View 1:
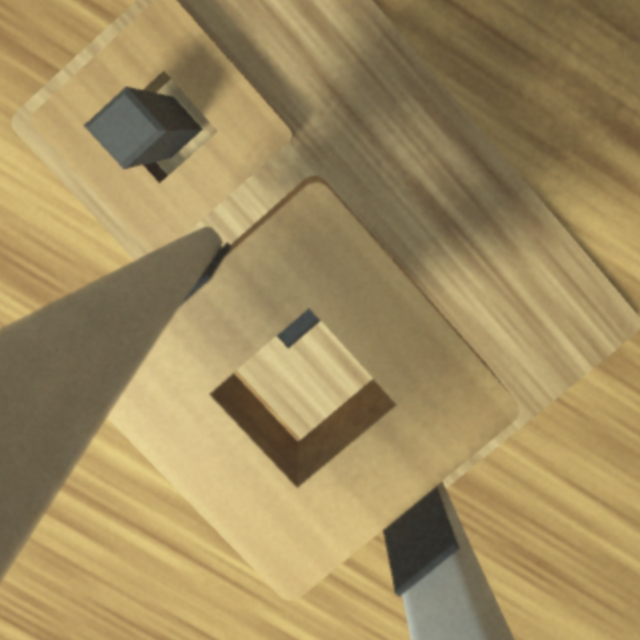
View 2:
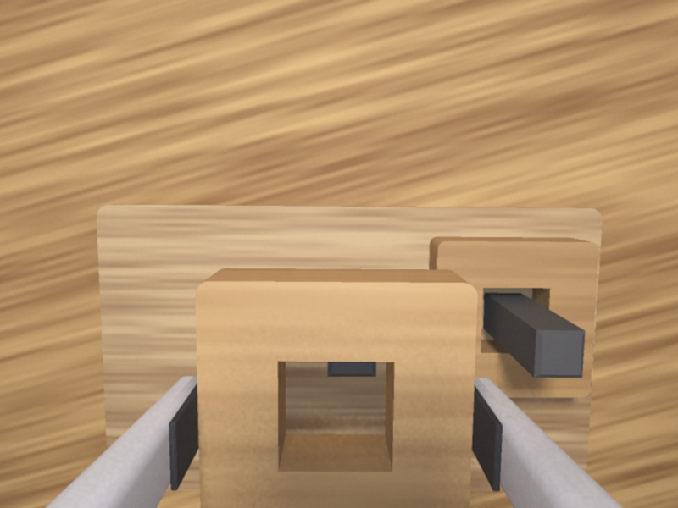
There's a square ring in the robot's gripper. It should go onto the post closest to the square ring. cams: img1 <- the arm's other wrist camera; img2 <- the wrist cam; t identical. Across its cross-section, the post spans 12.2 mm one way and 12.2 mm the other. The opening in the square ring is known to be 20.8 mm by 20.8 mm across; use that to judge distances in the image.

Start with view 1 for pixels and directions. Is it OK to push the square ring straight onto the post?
Yes. It's lined up and straight, so slide it straight on.
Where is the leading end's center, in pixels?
x=303, y=363
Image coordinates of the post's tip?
x=290, y=312
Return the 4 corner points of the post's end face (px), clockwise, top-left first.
x=257, y=310, x=292, y=280, x=323, y=313, x=288, y=343
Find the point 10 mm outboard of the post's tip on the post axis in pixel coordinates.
x=289, y=326
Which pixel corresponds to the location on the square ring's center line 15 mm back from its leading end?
x=303, y=398
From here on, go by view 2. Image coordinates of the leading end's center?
x=335, y=386
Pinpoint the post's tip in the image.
x=352, y=354
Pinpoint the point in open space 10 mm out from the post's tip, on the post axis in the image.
x=353, y=367
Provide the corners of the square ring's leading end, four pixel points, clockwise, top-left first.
x=213, y=267, x=458, y=269, x=450, y=498, x=218, y=497
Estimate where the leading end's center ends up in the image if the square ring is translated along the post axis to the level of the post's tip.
x=335, y=354
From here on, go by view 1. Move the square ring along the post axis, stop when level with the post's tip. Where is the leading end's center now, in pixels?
x=303, y=326
